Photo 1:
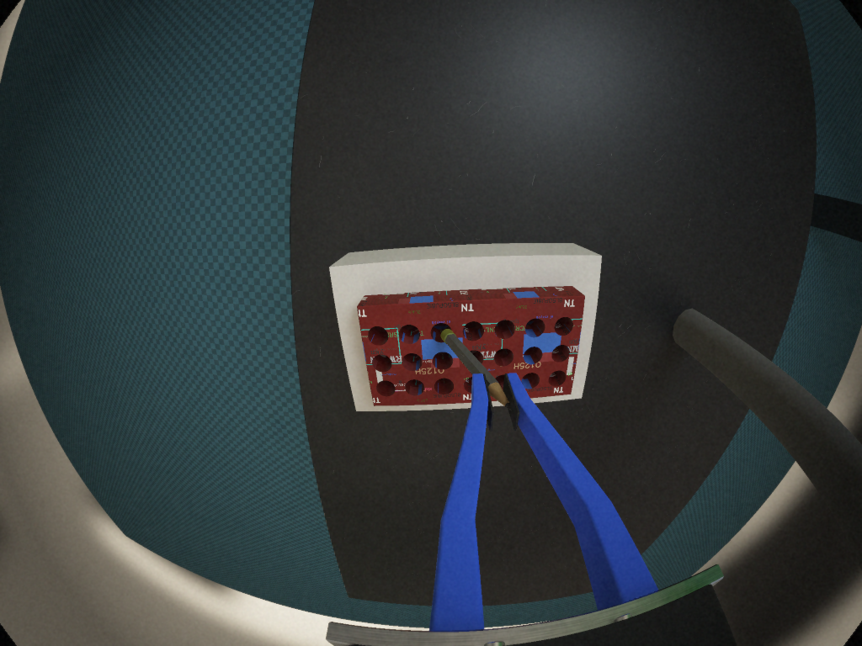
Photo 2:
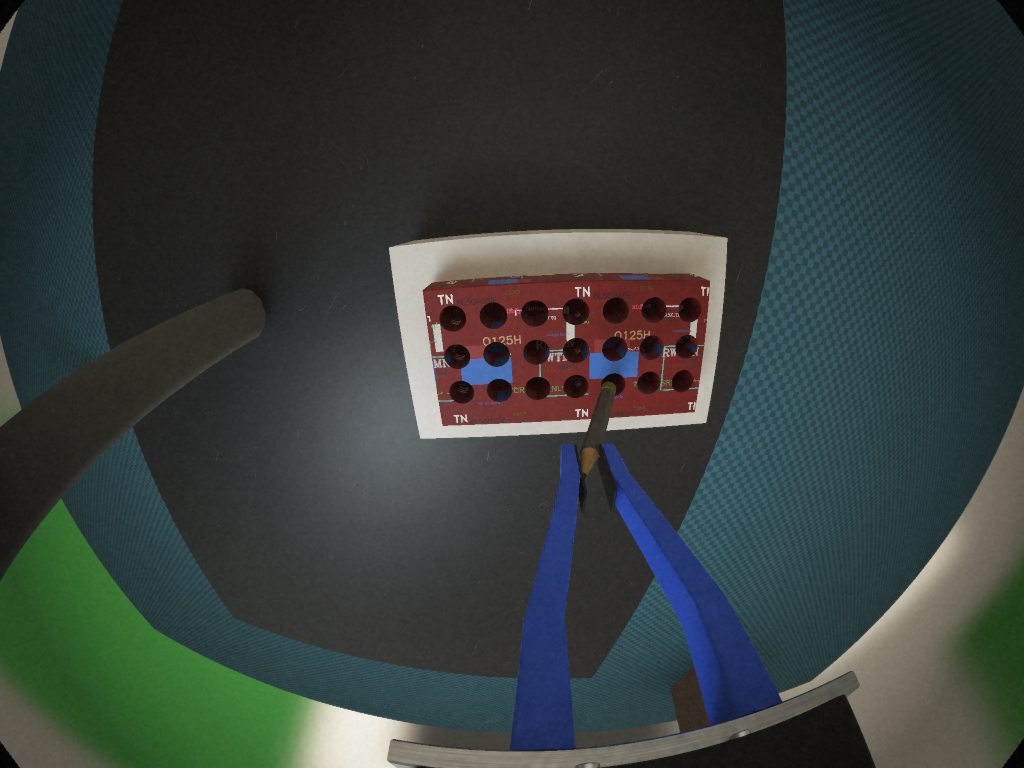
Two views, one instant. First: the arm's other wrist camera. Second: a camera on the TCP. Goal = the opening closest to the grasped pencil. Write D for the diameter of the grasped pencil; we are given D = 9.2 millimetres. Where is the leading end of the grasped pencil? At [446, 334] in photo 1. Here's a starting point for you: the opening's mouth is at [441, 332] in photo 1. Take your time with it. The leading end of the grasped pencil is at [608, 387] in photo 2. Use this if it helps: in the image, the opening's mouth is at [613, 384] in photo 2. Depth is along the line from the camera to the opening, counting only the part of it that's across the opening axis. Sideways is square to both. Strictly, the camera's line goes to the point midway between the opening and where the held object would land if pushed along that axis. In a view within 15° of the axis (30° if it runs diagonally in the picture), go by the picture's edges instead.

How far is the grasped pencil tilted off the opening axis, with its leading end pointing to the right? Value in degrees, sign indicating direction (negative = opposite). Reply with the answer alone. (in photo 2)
+16
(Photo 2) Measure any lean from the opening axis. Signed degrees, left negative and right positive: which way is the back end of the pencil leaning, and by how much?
-16°
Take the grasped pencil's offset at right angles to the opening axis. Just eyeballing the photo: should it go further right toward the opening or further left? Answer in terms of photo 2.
It should go further right.
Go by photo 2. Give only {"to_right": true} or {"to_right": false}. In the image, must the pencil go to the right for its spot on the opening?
{"to_right": true}
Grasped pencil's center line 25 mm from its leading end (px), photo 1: [459, 349]
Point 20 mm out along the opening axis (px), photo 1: [441, 345]
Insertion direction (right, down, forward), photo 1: [0.02, -0.39, 0.92]
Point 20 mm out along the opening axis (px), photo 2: [620, 399]
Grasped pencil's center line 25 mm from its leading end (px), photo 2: [603, 406]
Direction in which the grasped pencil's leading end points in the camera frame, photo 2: [0.33, -0.40, 0.85]
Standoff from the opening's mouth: 3 mm
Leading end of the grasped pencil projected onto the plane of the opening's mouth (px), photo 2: [607, 385]
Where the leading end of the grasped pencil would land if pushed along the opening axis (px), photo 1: [446, 332]
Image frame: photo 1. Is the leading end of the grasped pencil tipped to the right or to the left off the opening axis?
Left
